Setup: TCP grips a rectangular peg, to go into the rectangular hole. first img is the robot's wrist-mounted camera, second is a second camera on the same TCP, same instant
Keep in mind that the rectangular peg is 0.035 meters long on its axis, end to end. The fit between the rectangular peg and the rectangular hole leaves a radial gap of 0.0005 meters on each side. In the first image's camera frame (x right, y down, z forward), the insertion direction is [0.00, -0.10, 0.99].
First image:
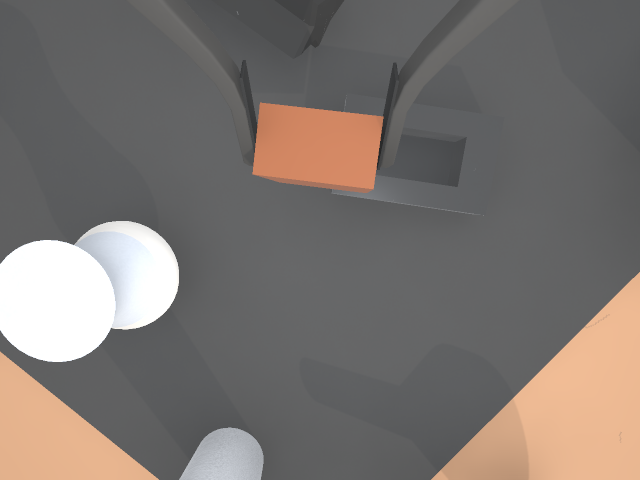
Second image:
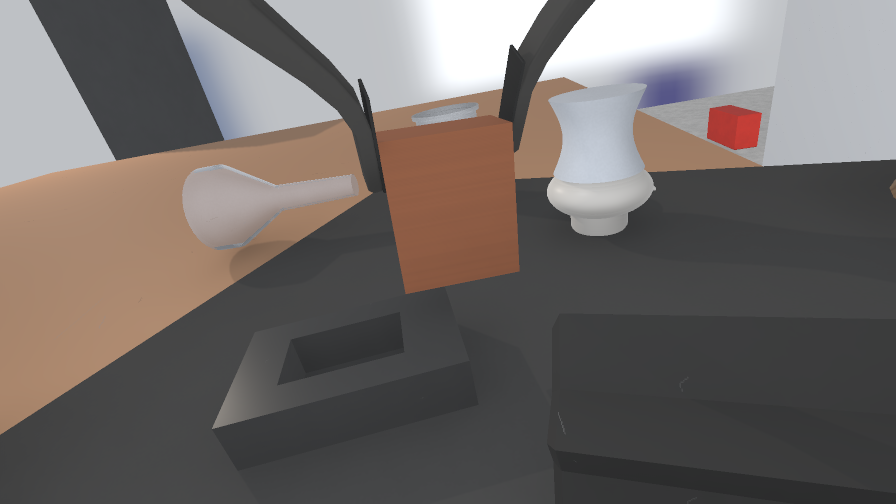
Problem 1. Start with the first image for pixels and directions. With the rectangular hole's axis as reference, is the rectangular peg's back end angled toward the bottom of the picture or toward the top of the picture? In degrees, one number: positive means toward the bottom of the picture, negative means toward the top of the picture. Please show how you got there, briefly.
Leading end at [326, 162]
30 mm back along its center line: [318, 148]
If it were straight, that would be at [326, 149]
The difference has a component of 0.8 px toward the top of the picture
At about 4.33 px/mm, that's 0.8 / 4.33 = 0.2 mm
Its back end leans asin(0.2 / 30) = 0° that way
So: 0
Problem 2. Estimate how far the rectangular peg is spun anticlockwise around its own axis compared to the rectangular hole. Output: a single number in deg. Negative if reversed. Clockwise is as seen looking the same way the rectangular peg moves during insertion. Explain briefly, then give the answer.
Across its leading end, its midline runs from [282, 157] to [369, 167]
Matched to the rectangular hole, that would run from [282, 156] to [369, 168]
So it's rolled about 1° anticlockwise
So: 1
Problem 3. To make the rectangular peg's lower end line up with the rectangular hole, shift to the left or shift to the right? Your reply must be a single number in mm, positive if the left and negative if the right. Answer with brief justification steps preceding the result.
Leading end at [326, 162], rectangular hole at [420, 155]
Gap along the axis ≈ 9.1 mm
Pushed straight in, it lands at [325, 165]
Its miss has a component of 94.5 px to the left
Scale that way ≈ 2.97 px/mm
Offset = 94.5 / 2.97 = 31.8 mm
So: -31.8
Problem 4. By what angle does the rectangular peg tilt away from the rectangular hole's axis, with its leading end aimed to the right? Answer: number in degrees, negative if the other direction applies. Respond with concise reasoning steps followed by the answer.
Leading end at [326, 162]
30 mm back along its center line: [318, 148]
If it were straight, that would be at [326, 149]
The difference has a component of 8.5 px to the left
At about 4.25 px/mm, that's 8.5 / 4.25 = 2.0 mm
Its back end leans asin(2.0 / 30) = 4° that way, so its leading end points to the right
So: 4
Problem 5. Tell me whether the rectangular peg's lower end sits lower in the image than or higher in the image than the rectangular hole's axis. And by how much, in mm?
3.0 mm lower
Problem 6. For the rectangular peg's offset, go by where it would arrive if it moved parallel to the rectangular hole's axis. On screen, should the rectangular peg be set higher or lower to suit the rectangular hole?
higher
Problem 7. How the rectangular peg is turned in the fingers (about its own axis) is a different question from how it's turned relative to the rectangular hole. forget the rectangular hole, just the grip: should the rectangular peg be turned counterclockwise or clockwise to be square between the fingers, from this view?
counterclockwise
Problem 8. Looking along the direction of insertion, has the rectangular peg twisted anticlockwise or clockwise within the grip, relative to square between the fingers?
clockwise
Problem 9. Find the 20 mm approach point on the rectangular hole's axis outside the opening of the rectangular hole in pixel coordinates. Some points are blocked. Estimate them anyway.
[438, 147]
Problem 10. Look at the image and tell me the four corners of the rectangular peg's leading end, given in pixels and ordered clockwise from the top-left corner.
[285, 131], [373, 141], [366, 193], [279, 182]
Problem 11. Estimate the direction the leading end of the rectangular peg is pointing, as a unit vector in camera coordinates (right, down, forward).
[0.07, -0.10, 0.99]
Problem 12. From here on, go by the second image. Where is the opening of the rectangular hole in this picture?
[343, 345]
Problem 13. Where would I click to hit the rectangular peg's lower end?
[456, 267]
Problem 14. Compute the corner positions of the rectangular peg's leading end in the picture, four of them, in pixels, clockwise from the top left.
[400, 264], [499, 245], [519, 271], [405, 294]
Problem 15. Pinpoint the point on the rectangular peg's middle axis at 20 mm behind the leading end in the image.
[447, 191]
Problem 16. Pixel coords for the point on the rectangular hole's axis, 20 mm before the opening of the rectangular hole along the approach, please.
[317, 273]
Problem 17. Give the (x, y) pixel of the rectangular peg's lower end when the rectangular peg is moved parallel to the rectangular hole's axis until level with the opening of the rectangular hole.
[462, 297]
